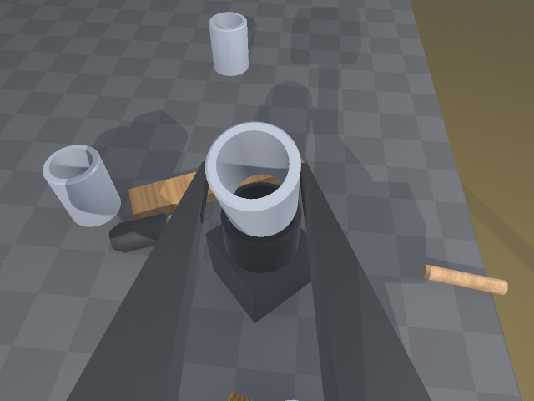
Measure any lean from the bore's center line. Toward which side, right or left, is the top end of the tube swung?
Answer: left

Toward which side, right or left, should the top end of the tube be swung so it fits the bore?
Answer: right

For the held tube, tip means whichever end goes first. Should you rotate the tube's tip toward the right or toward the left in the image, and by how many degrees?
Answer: Toward the left, 4°

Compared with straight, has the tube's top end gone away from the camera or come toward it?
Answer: Toward

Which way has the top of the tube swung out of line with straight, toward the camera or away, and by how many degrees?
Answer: Toward the camera, 21°

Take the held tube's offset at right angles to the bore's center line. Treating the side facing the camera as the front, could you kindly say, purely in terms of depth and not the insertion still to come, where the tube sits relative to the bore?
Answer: In front of it

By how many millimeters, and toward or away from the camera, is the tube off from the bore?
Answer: 2.1 mm toward the camera.
